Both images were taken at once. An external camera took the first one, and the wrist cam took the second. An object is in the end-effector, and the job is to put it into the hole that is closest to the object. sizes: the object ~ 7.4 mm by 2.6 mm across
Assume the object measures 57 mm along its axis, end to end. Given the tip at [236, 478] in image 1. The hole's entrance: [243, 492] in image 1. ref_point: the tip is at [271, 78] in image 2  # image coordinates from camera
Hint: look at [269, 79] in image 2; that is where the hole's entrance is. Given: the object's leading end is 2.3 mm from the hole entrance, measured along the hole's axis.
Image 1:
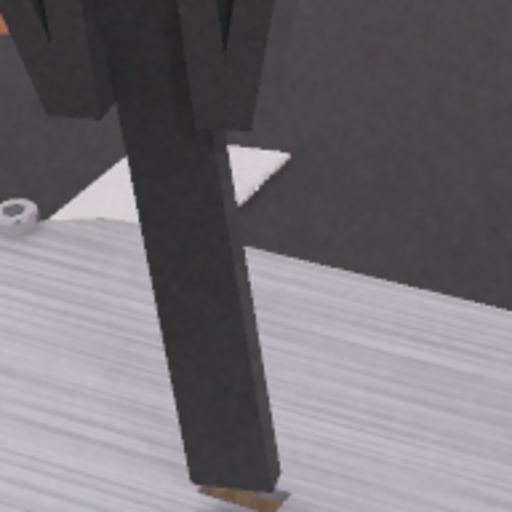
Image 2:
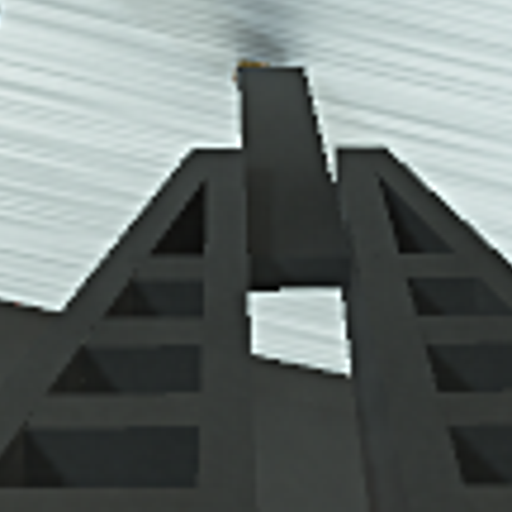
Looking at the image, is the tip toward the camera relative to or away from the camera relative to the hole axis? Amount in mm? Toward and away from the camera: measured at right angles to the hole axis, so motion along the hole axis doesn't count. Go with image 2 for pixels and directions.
0.8 mm toward
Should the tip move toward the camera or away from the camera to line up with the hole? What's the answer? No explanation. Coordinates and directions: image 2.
away
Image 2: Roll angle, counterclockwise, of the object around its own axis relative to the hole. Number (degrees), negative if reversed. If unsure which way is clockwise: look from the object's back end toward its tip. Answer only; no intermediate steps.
14
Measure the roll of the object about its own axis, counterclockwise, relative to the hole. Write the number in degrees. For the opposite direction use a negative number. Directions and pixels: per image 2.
14
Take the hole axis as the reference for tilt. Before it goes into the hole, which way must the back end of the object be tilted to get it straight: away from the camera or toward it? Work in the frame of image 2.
The back end must be tilted 5° away from the camera.
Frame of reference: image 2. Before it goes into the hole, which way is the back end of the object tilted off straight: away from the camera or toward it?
The back end is tilted 5° toward the camera.
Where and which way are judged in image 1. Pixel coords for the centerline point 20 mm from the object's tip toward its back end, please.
[203, 299]
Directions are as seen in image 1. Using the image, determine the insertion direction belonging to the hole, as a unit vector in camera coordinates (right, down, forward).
[0.09, 0.82, 0.56]
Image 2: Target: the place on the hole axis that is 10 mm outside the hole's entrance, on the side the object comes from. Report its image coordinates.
[274, 110]
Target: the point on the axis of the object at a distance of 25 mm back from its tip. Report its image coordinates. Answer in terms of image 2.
[280, 143]
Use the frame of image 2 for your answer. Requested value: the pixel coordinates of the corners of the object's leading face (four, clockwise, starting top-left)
[237, 67], [304, 66], [304, 89], [238, 90]
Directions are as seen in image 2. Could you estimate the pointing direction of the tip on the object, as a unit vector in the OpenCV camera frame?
[0.01, -0.15, 0.99]
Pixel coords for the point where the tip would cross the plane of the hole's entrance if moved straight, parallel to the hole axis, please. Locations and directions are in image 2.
[270, 71]
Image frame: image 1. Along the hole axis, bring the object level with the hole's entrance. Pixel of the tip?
[239, 498]
